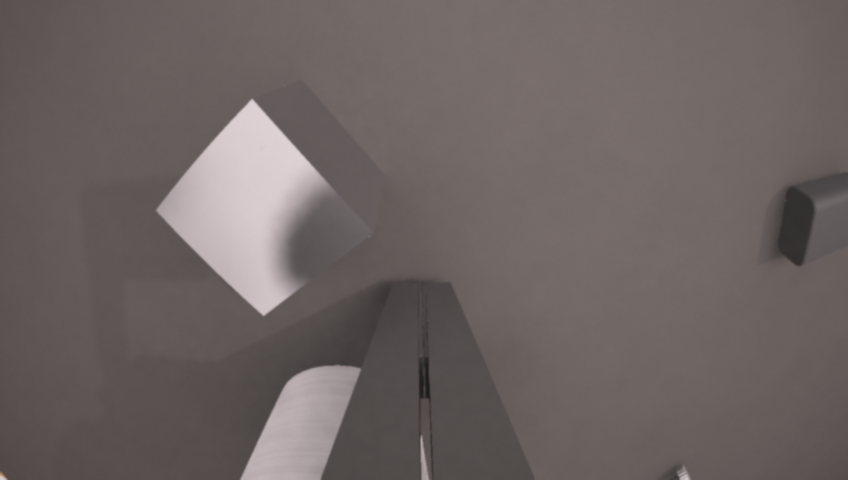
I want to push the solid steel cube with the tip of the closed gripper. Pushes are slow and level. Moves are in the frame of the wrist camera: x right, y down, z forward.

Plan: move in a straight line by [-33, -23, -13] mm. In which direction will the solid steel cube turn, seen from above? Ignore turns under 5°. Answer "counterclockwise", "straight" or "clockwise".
clockwise

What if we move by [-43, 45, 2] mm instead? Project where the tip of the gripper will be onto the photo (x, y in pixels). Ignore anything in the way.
[299, 424]

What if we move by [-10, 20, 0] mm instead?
[392, 362]
